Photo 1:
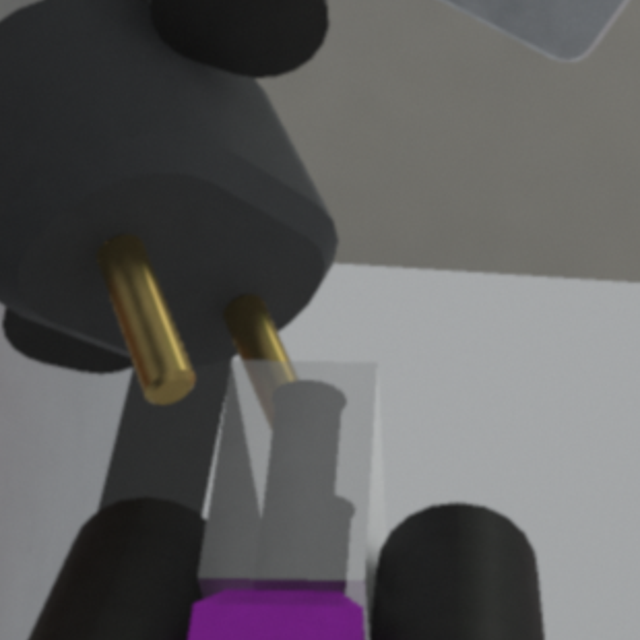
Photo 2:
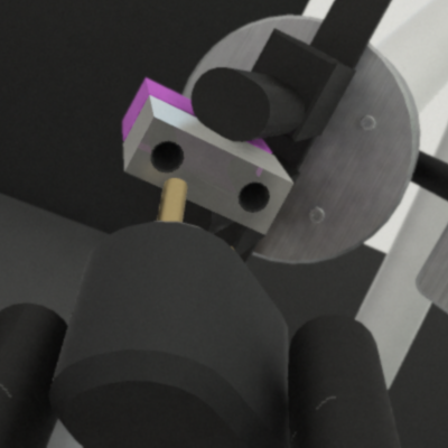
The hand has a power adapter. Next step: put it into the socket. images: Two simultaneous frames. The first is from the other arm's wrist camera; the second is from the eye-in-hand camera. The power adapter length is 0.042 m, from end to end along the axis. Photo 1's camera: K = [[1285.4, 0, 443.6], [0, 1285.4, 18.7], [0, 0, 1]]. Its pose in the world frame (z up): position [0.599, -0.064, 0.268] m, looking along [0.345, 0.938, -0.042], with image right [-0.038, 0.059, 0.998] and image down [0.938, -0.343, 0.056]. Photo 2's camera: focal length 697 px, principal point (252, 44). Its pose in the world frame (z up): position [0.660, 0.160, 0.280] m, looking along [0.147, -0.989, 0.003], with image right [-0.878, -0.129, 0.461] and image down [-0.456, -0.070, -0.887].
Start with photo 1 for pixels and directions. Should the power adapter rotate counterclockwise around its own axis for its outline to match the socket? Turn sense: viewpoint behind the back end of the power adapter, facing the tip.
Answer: Yes

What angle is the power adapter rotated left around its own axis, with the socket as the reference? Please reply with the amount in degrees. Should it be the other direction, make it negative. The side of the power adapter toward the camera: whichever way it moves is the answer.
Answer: 33

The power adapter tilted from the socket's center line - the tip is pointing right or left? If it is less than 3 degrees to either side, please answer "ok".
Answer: Right

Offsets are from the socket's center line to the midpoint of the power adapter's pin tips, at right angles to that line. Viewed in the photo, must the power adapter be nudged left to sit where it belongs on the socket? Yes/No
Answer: No

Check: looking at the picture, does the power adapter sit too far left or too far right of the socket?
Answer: Too far left

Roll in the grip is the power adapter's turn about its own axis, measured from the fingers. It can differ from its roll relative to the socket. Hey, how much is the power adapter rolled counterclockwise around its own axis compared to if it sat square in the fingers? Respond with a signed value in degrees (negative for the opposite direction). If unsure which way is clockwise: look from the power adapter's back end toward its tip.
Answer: 27
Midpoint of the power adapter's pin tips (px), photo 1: (239, 416)
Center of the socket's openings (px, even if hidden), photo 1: (316, 457)
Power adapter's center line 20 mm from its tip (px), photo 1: (172, 251)
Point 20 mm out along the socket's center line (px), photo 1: (333, 271)
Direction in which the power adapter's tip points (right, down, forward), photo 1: [0.44, 0.62, -0.65]
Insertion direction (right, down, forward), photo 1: [-0.01, 0.68, -0.73]
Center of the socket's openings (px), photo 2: (211, 177)
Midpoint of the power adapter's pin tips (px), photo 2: (200, 218)
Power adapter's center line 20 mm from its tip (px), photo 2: (189, 310)
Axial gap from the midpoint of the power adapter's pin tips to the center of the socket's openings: 3.3 mm
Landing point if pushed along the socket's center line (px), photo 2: (198, 211)
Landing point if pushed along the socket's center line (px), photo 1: (234, 450)
